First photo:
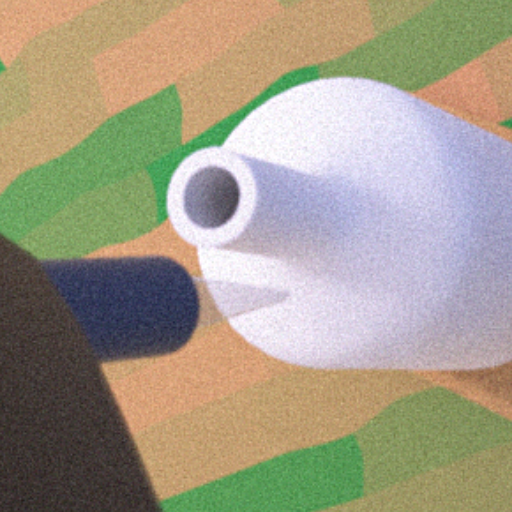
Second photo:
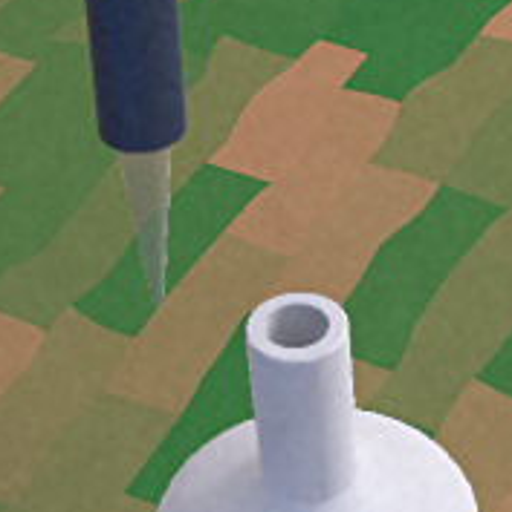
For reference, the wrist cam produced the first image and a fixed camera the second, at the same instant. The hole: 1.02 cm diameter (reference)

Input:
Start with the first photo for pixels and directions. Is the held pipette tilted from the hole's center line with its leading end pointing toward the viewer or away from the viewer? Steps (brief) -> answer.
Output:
If it were straight, the held pipette would be seen about 25° from end-on
It's seen about 31° from end-on
Its rear end leans 31 - 25 = 6° away from the viewer, so its leading end points toward the viewer
Final answer: toward
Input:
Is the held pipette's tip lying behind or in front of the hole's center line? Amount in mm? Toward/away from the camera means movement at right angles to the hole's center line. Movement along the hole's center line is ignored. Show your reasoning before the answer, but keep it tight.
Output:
The first photo: leading end at (284, 295), hole at (211, 197)
The second photo: leading end at (158, 304), hole at (296, 325)
Let g be the gap along the axis, d the offset away from the first photo's camera, and s the offset downward in the first photo
s ≈ 12.7 mm
In the first photo it looks -13.9 mm out along the axis: 0.48 g + 0.88 d - 0.06 s = -13.9
In the second photo it looks 5.4 mm out along the axis: 0.73 g + 0.3 d + 0.61 s = 5.4
Solving: g = 3.8 mm, d = -17.0 mm
Final answer: 17.0 mm in front
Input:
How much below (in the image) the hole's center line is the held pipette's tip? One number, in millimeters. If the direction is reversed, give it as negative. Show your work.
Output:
Leading end at (284, 295), hole at (211, 197)
Gap along the axis ≈ 3.8 mm
Pushed straight in, it lands at (295, 296)
Its miss has a component of 83.3 px toward the bottom of the picture
Scale that way ≈ 6.55 px/mm
Offset = 83.3 / 6.55 = 12.7 mm
Final answer: 12.7
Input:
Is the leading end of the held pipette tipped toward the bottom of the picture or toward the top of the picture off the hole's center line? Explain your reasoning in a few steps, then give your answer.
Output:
Leading end at (284, 295)
30 mm back along its center line: (165, 305)
If it were straight, that would be at (186, 284)
The difference has a component of 24.5 px toward the bottom of the picture
At about 7.67 px/mm, that's 24.5 / 7.67 = 3.2 mm
Its rear end leans asin(3.2 / 30) = 6° that way, so its leading end points toward the top of the picture
Final answer: up
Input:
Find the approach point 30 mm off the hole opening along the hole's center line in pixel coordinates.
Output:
(109, 174)
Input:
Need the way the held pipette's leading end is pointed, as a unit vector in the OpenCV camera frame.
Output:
[0.70, -0.06, 0.72]
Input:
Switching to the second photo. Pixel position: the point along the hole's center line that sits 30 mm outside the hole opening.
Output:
(282, 177)
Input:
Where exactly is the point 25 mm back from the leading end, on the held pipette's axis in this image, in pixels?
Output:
(145, 167)
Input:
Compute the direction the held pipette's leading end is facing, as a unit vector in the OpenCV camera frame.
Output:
[0.07, 0.78, 0.62]
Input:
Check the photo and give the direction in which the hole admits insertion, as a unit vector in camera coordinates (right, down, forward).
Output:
[0.10, 0.69, 0.72]
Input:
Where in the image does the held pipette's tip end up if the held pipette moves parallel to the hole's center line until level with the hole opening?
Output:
(160, 321)
